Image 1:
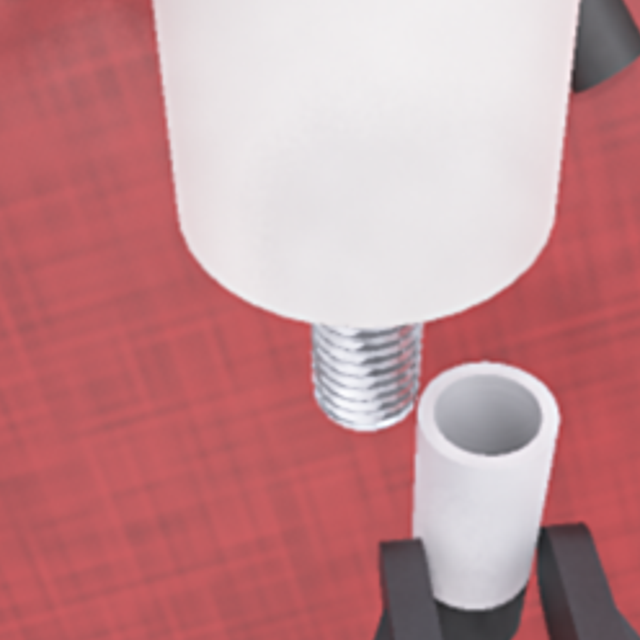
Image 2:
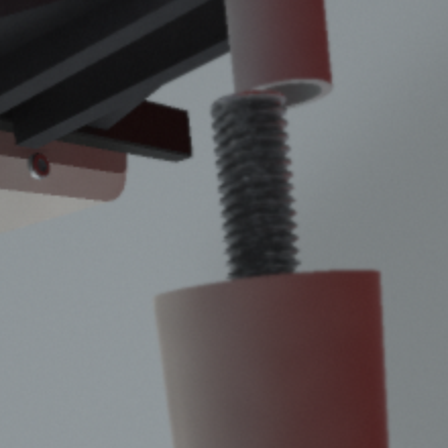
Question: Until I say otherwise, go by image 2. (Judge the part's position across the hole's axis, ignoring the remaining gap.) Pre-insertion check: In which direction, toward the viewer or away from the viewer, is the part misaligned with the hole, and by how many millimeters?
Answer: Toward the viewer, 10.6 mm
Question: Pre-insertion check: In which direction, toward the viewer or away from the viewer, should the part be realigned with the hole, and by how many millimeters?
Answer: Away from the viewer, 10.6 mm
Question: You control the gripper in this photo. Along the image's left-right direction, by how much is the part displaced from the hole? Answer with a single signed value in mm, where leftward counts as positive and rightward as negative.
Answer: +4.8 mm
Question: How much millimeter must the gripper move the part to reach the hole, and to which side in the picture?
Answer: 4.8 mm to the right
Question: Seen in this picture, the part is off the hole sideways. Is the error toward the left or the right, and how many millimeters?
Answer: Toward the left, 4.8 mm
